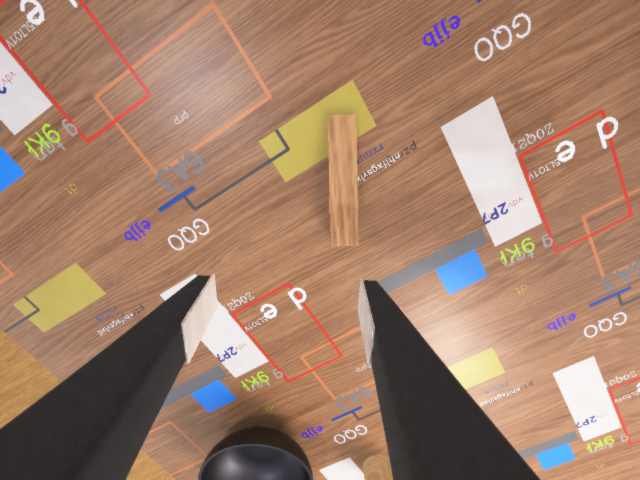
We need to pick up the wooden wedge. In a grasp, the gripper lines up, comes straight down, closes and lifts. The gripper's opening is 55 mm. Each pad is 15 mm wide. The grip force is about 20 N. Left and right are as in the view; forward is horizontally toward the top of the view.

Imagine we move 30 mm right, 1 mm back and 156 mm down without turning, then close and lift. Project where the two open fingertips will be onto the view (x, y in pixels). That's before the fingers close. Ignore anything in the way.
[307, 193] and [375, 195]

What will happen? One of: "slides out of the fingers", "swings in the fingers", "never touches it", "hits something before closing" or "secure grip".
secure grip

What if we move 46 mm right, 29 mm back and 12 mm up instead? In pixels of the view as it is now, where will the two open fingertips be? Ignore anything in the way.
[335, 371] and [478, 375]

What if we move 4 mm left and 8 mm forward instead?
[201, 271] and [348, 275]
